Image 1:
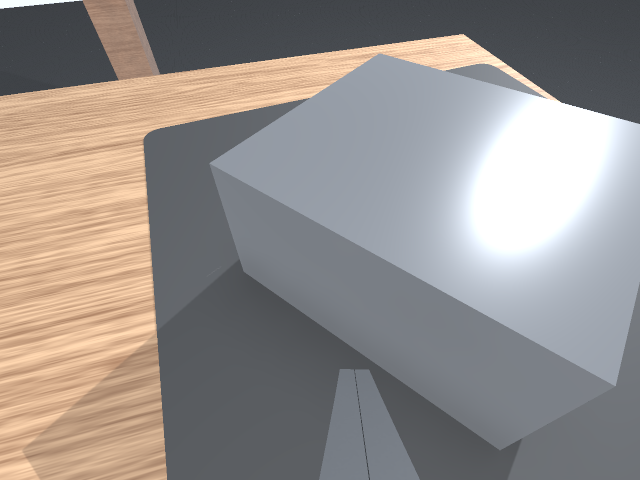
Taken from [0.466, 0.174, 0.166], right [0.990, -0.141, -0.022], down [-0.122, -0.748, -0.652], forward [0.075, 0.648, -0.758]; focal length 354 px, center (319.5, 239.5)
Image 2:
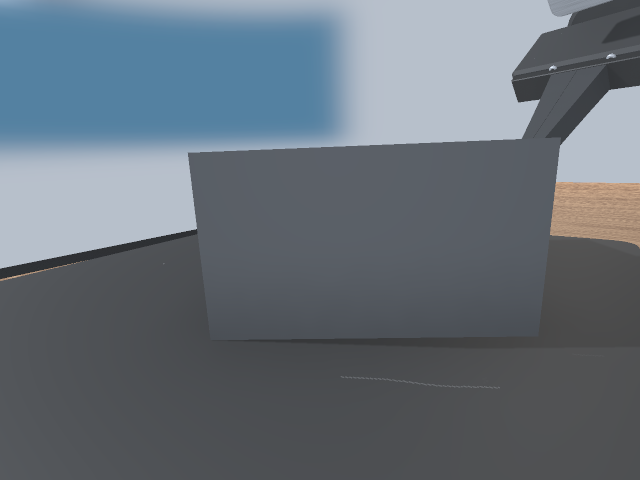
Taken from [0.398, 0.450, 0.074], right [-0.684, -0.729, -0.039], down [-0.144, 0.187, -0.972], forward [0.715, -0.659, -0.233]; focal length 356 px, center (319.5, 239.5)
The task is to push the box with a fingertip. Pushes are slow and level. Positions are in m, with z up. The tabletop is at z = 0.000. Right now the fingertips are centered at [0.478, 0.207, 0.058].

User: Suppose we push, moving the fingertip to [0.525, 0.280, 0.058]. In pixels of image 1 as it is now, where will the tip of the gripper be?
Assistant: [424, 203]

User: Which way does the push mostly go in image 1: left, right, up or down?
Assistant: up

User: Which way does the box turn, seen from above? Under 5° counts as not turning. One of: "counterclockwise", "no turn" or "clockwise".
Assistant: no turn
